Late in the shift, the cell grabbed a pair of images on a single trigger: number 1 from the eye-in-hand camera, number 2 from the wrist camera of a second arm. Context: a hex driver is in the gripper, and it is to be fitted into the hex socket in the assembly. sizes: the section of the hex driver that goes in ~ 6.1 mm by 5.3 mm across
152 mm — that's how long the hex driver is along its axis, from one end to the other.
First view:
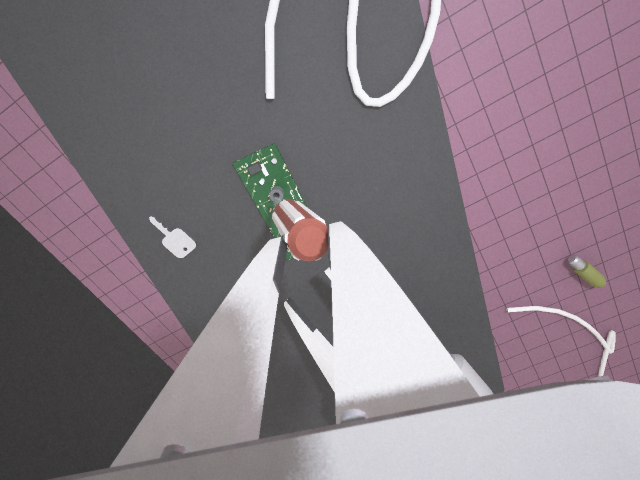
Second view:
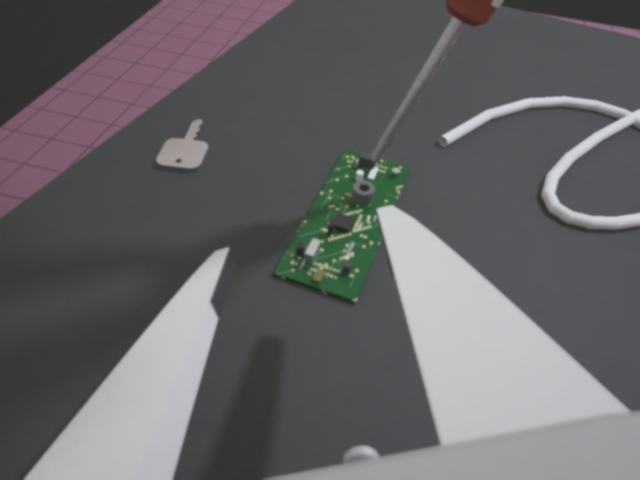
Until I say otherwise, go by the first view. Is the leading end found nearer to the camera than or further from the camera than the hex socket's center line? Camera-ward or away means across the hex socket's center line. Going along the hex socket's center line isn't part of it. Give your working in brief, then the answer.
The first view: leading end at (275, 200), hex socket at (276, 195)
The second view: leading end at (375, 158), hex socket at (364, 187)
Let g be the gap along the axis, d the offset away from the first view's camera, and s the offset to the right in the first view
s ≈ 0.7 mm
In the first view it looks 3.7 mm out along the axis: 0.36 g + 0.93 d = 3.7
In the second view it looks 15.1 mm out along the axis: 0.76 g - 0.39 d - 0.52 s = 15.1
Solving: g = 18.7 mm, d = -3.3 mm
So: Nearer
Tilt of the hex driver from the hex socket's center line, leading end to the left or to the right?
Left
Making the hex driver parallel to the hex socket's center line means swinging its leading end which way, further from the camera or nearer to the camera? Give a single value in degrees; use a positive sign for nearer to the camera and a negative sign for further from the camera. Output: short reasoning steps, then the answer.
Leading end at (275, 200)
50 mm back along its center line: (283, 209)
If it were straight, that would be at (268, 226)
The difference has a component of 19.0 px nearer to the camera
At about 1.3 px/mm, that's 19.0 / 1.3 = 14.6 mm
Its back end leans asin(14.6 / 50) = 17° that way, so its leading end points further from the camera
So: 17
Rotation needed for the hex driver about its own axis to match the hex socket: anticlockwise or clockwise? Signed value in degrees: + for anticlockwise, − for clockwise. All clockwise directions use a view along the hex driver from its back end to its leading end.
8
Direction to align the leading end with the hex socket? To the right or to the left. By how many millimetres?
Left, 0.7 mm
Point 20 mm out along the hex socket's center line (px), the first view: (273, 204)
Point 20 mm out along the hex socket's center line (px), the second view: (369, 157)
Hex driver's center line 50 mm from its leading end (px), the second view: (428, 71)
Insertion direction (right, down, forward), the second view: [-0.06, 0.67, 0.74]
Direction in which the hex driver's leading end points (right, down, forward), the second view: [-0.38, 0.64, 0.67]
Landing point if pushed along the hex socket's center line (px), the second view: (370, 186)
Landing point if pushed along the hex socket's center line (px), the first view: (278, 192)
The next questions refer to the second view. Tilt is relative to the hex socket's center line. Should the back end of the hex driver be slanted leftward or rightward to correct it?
It should be slanted leftward.
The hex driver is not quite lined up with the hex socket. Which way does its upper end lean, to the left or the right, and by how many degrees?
To the right, 18°
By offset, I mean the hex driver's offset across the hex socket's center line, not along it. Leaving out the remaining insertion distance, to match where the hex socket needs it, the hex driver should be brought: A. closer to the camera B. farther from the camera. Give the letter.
A
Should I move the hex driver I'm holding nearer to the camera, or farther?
I should move it nearer.
